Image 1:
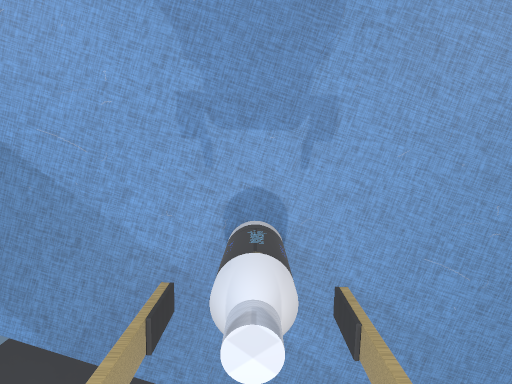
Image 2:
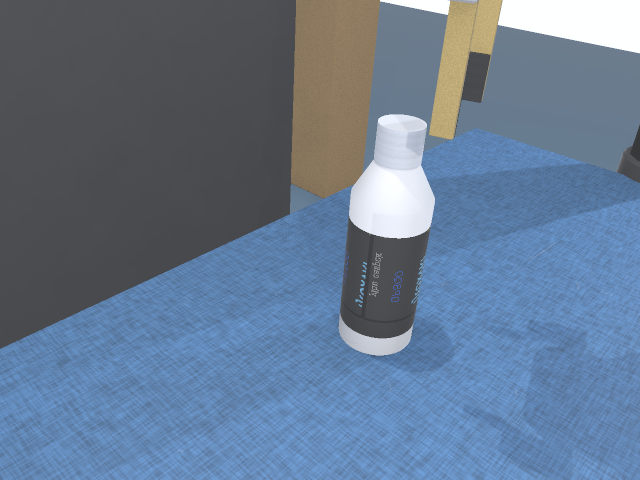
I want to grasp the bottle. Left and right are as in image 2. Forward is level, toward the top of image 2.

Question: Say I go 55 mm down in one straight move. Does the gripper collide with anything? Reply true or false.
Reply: false
